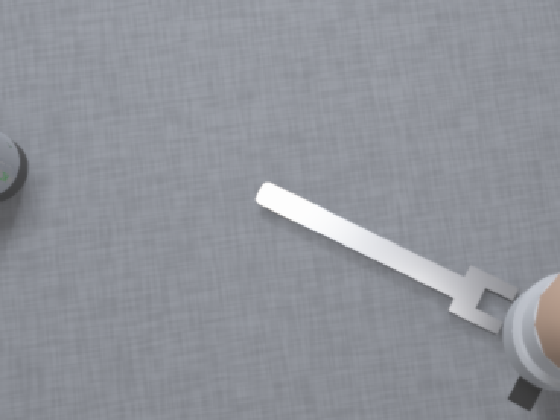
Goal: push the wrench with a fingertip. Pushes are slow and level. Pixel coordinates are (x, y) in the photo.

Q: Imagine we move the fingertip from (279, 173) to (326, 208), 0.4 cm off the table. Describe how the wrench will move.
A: It slides along with almost no turn.
